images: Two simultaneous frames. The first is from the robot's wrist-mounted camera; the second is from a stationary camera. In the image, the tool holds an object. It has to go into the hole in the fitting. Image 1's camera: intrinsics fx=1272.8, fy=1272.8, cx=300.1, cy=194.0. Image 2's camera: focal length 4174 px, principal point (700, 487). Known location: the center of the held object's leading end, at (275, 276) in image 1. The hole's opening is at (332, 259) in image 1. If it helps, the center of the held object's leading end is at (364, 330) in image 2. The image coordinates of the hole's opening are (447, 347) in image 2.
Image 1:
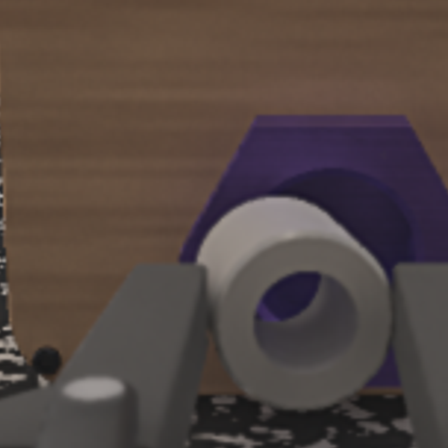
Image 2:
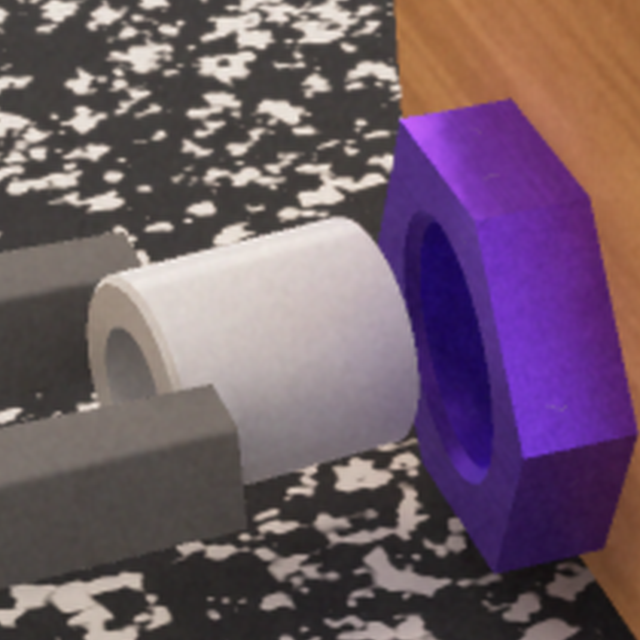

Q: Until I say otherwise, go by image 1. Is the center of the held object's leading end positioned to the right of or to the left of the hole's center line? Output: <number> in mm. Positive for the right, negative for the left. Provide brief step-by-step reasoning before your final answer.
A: Leading end at (275, 276), hole at (332, 259)
Gap along the axis ≈ 5.5 mm
Pushed straight in, it lands at (276, 266)
Its miss has a component of 55.7 px to the left
Scale that way ≈ 7.38 px/mm
Offset = 55.7 / 7.38 = 7.5 mm
So: -7.5

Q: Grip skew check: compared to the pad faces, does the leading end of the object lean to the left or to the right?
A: Left

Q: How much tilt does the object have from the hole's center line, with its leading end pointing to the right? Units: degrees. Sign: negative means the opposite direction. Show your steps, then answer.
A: Leading end at (275, 276)
20 mm back along its center line: (301, 315)
If it were straight, that would be at (272, 322)
The difference has a component of 29.3 px to the right
At about 8.62 px/mm, that's 29.3 / 8.62 = 3.4 mm
Its tail end leans asin(3.4 / 20) = 10° that way, so its leading end points to the left
So: -10

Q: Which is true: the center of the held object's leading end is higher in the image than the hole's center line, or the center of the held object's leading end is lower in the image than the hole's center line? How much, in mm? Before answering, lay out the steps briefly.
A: Leading end at (275, 276), hole at (332, 259)
Gap along the axis ≈ 5.5 mm
Pushed straight in, it lands at (276, 266)
Its miss has a component of 6.5 px toward the bottom of the picture
Scale that way ≈ 7.15 px/mm
Offset = 6.5 / 7.15 = 0.9 mm
So: Lower, 0.9 mm

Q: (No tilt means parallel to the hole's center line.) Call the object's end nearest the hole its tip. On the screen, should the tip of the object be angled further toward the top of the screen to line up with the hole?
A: Yes

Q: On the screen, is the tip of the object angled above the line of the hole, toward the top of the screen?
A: No
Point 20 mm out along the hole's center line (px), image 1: (336, 301)
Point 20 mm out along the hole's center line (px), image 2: (234, 392)
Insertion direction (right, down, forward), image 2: [0.93, -0.21, 0.30]
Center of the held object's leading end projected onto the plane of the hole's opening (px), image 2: (422, 318)

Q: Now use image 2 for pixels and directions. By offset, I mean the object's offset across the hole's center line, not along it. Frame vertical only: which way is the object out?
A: Toward the top

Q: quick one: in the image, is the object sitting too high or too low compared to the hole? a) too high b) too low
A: a
